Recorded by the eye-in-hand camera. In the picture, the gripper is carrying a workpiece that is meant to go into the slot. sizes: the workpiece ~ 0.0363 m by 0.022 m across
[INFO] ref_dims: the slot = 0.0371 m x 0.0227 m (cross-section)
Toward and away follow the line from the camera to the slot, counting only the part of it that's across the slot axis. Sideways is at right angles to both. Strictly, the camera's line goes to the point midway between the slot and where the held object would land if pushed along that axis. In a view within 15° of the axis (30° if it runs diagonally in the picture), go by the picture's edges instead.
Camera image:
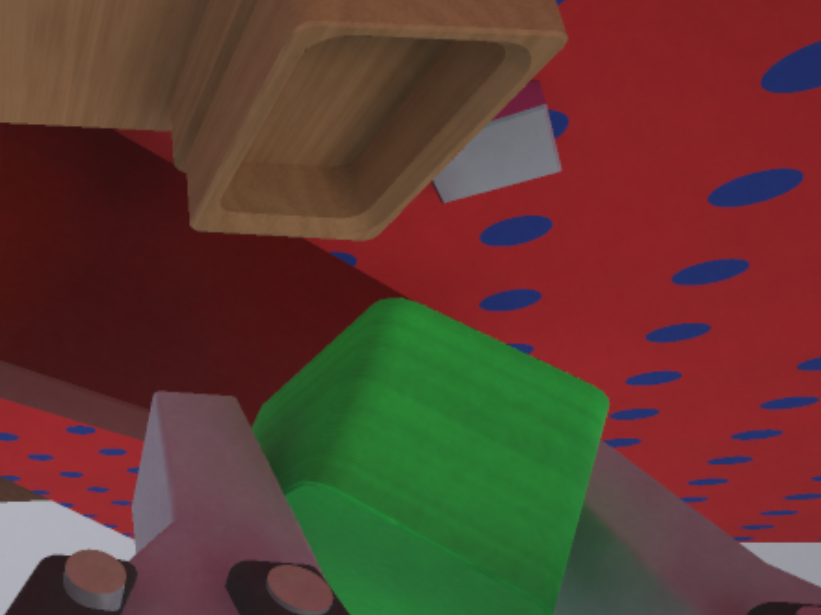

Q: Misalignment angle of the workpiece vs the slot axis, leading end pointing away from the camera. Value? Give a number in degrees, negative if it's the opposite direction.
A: 16
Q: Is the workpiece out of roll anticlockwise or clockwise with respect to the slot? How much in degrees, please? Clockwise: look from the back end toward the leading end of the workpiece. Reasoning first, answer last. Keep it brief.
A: Across its leading end, its midline runs from (310, 359) to (497, 454)
Matched to the slot, that would run from (310, 359) to (497, 454)
So it's rolled about 0°
Final answer: 0°
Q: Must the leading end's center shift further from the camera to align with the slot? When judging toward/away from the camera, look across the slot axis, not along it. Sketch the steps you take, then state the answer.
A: Leading end at (401, 406), slot at (342, 153)
Gap along the axis ≈ 35.4 mm
Pushed straight in, it lands at (359, 155)
Its miss has a component of 5.2 px further from the camera
Scale that way ≈ 4.22 px/mm
Offset = 5.2 / 4.22 = 1.2 mm
Final answer: no
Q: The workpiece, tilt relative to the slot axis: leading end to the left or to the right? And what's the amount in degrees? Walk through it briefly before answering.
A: Leading end at (401, 406)
20 mm back along its center line: (342, 557)
If it were straight, that would be at (432, 587)
The difference has a component of 83.8 px to the left
At about 10.84 px/mm, that's 83.8 / 10.84 = 7.7 mm
Its back end leans asin(7.7 / 20) = 23° that way, so its leading end points to the right
Final answer: right, 23°
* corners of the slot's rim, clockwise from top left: (316, 47), (524, 56), (361, 230), (214, 221)
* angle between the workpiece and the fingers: 45°
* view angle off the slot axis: 56°
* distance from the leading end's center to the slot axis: 2.2 mm
